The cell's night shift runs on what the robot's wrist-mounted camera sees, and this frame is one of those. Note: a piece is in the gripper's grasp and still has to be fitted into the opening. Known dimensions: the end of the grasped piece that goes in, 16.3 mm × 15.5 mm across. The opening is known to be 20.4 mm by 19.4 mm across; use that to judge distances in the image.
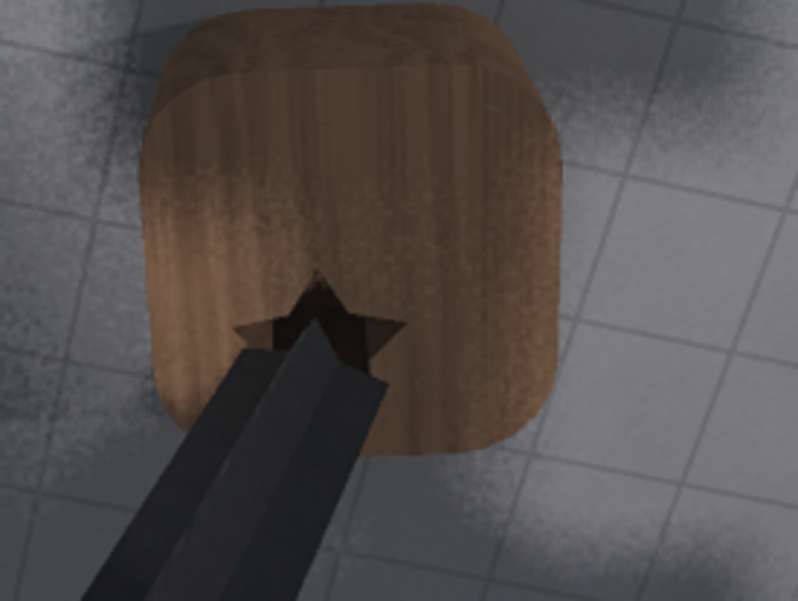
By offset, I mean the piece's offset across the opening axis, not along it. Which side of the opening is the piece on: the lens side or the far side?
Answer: the lens side
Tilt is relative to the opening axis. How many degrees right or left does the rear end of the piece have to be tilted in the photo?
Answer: 20° right.
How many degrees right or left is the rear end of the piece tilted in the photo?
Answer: 20° left.
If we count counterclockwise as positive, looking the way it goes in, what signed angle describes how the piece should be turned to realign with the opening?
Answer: 2°
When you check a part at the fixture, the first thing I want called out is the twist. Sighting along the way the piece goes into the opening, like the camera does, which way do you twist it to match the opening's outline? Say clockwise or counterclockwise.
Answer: counterclockwise
